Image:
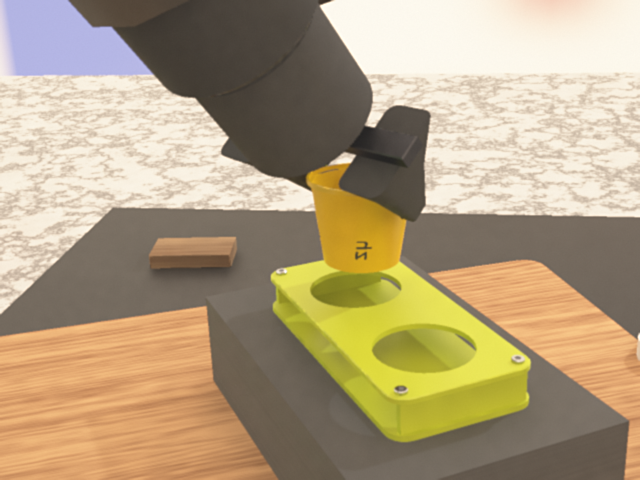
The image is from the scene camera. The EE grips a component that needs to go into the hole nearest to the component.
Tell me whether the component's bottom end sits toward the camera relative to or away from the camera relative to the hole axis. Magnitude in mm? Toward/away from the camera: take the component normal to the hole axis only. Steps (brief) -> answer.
Lower end at (361, 259), hole at (355, 287)
Gap along the axis ≈ 12.1 mm
Pushed straight in, it lands at (362, 284)
Its miss has a component of 3.0 px away from the camera
Scale that way ≈ 0.95 px/mm
Offset = 3.0 / 0.95 = 3.2 mm
Final answer: 3.2 mm away
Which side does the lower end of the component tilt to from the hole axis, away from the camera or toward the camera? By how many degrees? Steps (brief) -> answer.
Lower end at (361, 259)
20 mm back along its center line: (361, 215)
If it were straight, that would be at (360, 216)
The difference has a component of 0.7 px away from the camera
At about 0.81 px/mm, that's 0.7 / 0.81 = 0.9 mm
Its top leans asin(0.9 / 20) = 3° that way, so its lower end points toward the camera
Final answer: 3° toward
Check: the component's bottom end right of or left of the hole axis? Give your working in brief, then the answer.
Lower end at (361, 259), hole at (355, 287)
Gap along the axis ≈ 12.1 mm
Pushed straight in, it lands at (362, 284)
Its miss has a component of 6.7 px right
Scale that way ≈ 2.28 px/mm
Offset = 6.7 / 2.28 = 2.9 mm
Final answer: Right
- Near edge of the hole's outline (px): (356, 307)
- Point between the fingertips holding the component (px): (366, 198)
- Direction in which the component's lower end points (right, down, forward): [0.02, 0.94, 0.33]
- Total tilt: 3°
